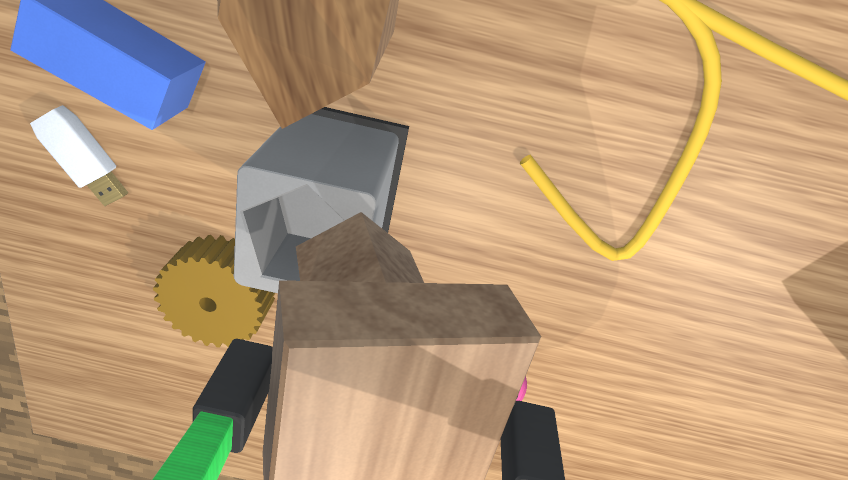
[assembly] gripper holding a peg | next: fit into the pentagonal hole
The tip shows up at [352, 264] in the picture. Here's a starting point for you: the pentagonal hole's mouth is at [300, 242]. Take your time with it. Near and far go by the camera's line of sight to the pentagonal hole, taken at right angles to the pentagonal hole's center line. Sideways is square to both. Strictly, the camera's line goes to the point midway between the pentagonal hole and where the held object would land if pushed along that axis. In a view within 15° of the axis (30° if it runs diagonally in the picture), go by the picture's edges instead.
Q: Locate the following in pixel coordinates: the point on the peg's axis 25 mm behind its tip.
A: [365, 312]

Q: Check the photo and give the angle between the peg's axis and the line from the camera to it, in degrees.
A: 35°

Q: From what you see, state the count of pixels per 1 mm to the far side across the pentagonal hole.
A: 2.5

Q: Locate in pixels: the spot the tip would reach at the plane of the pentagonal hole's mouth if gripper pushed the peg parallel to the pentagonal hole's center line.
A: [356, 253]

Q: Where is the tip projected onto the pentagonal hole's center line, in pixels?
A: [294, 252]

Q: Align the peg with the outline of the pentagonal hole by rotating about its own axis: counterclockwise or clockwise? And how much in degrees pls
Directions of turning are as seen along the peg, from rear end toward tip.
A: 0°

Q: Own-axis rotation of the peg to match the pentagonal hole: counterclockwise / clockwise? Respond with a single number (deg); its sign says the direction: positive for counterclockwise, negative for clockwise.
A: 0

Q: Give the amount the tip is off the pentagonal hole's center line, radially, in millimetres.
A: 19.0 mm
